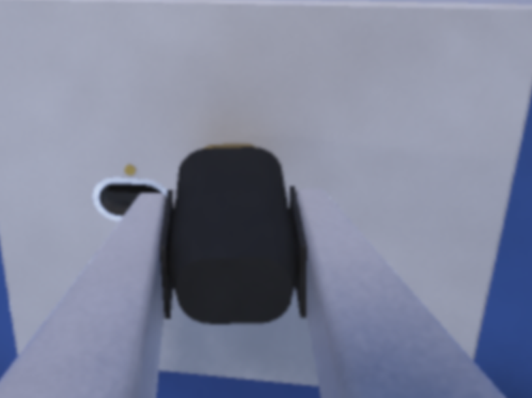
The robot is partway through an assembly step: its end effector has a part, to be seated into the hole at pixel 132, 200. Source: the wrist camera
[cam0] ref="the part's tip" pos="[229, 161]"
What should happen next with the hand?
Swing the part's tail end 4 degrees to the left and 8 degrees further from the camera, pivoting on its leading end. Turn it 3 degrees clockwise, as seen from its tail end. Shift the part 14.3 mm to the left and 13.0 mm further from the camera. Then push it straight in.

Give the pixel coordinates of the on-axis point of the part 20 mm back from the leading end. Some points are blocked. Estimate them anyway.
[231, 219]

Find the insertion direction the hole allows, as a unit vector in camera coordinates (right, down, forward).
[0.17, -0.48, 0.86]

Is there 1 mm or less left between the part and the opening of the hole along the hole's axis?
Yes

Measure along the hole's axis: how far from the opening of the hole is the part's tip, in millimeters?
0.8 mm

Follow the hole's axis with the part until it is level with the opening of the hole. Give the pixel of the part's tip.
[229, 159]

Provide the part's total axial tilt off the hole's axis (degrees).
9
